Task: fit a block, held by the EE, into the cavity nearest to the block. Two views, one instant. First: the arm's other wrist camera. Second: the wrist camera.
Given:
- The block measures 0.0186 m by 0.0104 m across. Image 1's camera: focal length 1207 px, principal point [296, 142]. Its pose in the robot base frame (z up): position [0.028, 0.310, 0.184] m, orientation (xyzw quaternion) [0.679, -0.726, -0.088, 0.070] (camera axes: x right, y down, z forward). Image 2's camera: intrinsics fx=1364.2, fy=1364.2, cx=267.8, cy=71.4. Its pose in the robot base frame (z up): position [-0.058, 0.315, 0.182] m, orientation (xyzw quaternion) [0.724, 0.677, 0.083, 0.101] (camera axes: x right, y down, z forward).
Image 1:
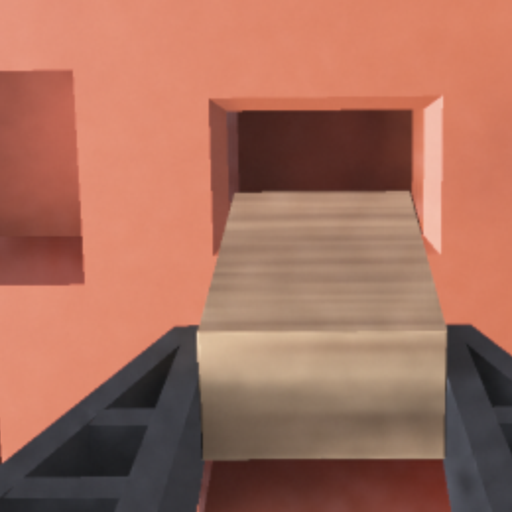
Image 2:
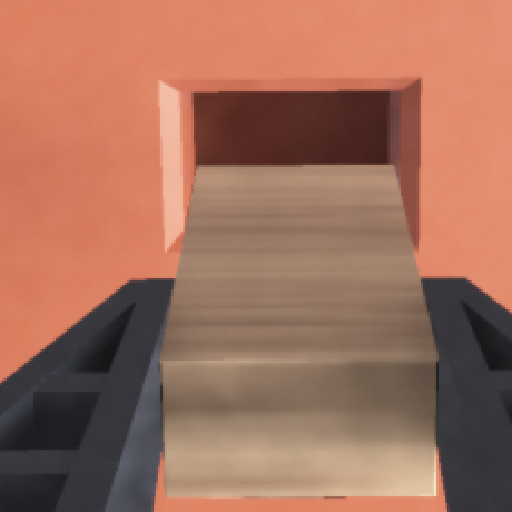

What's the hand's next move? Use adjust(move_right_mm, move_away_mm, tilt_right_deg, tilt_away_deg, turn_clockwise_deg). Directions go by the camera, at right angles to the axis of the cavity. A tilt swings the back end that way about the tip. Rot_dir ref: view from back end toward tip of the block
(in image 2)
adjust(-0.5, 1.7, 0, 0, 0)
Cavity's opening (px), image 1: [326, 177]
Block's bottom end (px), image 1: [322, 238]
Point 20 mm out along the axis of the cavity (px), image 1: [327, 224]
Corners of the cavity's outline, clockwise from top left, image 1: [225, 114], [426, 112], [424, 239], [228, 240]
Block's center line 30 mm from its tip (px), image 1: [322, 346]
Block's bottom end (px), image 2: [295, 216]
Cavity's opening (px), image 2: [290, 166]
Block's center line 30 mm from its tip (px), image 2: [298, 362]
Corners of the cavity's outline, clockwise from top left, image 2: [177, 97], [402, 95], [401, 234], [182, 236]
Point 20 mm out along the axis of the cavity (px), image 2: [290, 234]
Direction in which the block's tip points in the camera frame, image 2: [0.01, -0.26, 0.97]
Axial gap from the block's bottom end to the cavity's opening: 19.5 mm
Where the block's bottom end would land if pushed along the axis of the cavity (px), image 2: [295, 152]
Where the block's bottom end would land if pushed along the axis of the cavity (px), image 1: [321, 190]
